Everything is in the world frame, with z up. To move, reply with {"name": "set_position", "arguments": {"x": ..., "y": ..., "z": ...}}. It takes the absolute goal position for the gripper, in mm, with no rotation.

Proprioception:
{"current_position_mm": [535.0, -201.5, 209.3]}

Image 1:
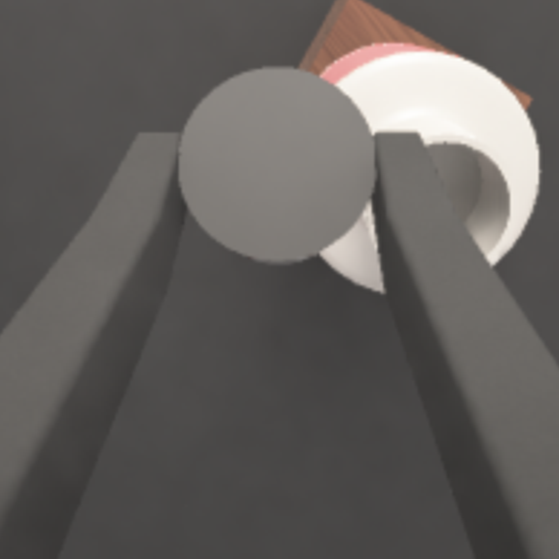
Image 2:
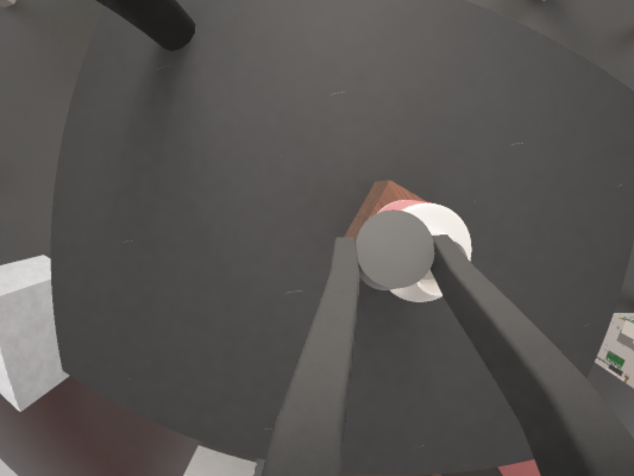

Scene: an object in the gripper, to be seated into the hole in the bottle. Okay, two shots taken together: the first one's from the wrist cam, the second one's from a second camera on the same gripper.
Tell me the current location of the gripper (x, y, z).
[535.0, -201.5, 209.3]
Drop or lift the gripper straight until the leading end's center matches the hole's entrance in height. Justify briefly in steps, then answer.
Now at [535.0, -201.5, 209.3]
Move by [0.0, 0.0, -15.5]
x: 535.0 + 0.0 = 535.0
y: -201.5 + 0.0 = -201.5
z: 209.3 - 15.5 = 193.8
So: {"name": "set_position", "arguments": {"x": 535.0, "y": -201.5, "z": 193.8}}
